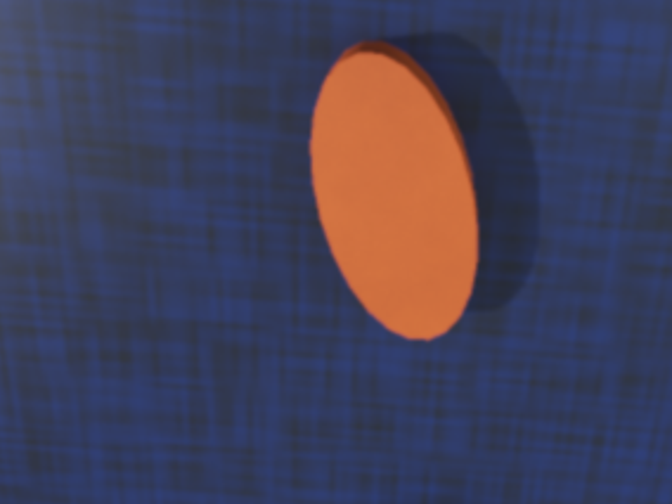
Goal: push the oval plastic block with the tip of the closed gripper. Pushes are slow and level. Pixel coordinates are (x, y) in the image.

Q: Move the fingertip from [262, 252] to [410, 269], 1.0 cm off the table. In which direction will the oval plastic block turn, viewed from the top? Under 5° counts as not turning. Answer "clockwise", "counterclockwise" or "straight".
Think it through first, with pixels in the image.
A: In the image, it goes mostly right.
The center of mass is at [397, 196].
The push's line passes below the center of mass.
Pushing right, below the center of mass, turns it counterclockwise.
Answer: counterclockwise
